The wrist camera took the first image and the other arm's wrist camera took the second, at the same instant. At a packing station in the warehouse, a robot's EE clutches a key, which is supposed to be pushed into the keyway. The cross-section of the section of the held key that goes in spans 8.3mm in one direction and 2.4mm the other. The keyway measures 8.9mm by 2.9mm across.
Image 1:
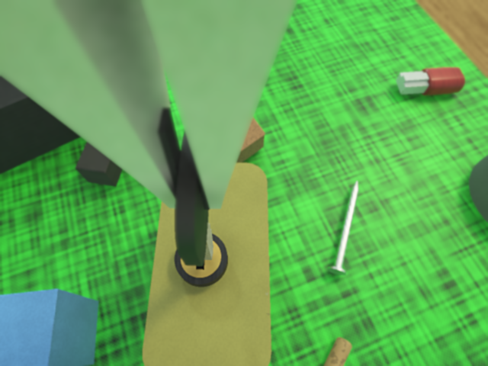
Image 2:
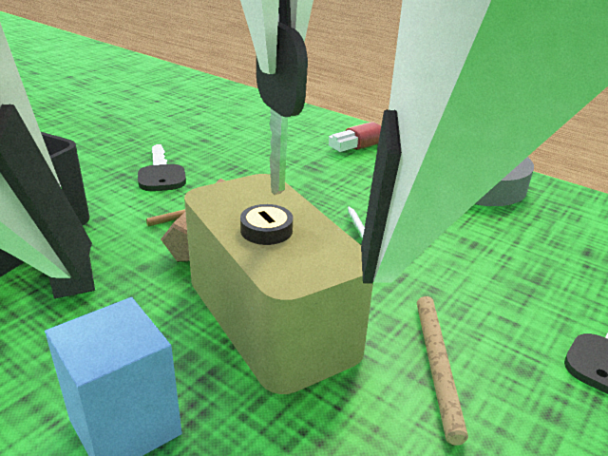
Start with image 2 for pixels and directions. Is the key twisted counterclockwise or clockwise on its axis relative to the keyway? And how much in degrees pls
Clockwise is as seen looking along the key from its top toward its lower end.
0°

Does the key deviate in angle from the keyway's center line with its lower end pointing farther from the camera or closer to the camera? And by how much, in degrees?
0°

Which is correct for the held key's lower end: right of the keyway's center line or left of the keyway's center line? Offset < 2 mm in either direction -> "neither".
Right

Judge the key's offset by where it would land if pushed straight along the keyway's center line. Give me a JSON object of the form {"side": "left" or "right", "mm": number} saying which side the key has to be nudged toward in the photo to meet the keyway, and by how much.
{"side": "left", "mm": 3}

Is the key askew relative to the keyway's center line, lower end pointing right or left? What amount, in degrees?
1° left

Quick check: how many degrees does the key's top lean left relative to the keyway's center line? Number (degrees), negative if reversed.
-1

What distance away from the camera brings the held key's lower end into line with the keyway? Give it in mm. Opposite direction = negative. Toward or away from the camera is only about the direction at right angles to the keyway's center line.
-2

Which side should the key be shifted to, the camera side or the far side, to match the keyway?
The camera side, 2 mm.
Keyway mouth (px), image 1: (200, 257)
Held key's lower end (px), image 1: (209, 249)
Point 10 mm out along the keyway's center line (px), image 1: (197, 249)
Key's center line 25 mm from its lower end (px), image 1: (203, 225)
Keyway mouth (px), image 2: (266, 217)
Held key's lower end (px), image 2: (275, 192)
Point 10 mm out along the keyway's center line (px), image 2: (266, 192)
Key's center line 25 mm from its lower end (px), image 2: (278, 125)
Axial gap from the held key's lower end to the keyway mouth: 9 mm
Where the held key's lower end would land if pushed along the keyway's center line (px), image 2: (275, 213)
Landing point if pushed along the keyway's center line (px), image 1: (211, 255)
